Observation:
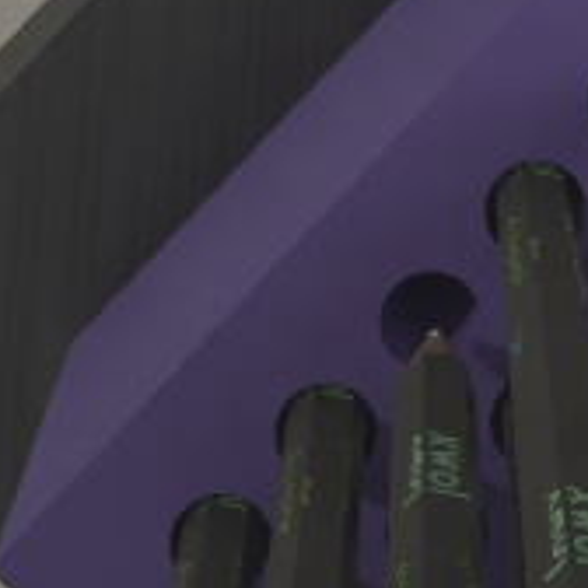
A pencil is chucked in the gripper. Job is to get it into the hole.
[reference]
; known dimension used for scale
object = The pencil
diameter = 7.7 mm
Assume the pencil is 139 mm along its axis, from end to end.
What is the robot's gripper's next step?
It's lined up and straight, so guide it straight in.

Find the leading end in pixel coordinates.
(435, 333)

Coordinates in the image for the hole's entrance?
(430, 321)

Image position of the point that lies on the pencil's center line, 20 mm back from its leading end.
(435, 451)

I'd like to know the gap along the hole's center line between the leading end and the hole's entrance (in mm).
2
